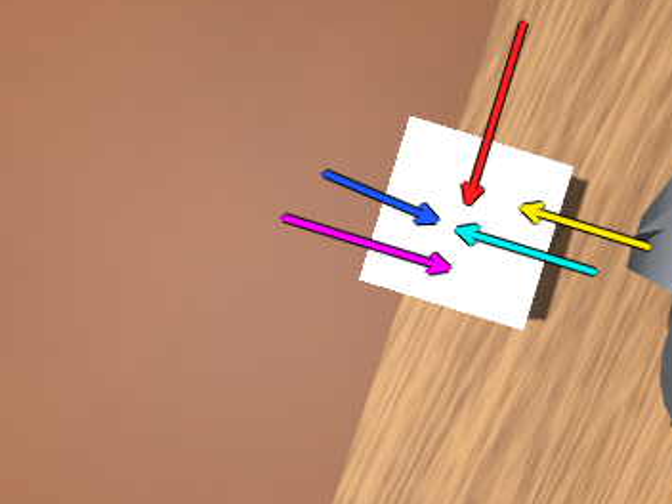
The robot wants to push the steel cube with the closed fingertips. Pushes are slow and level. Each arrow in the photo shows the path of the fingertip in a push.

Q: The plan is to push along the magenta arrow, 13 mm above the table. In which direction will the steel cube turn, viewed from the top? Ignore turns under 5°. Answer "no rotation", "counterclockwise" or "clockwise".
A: counterclockwise
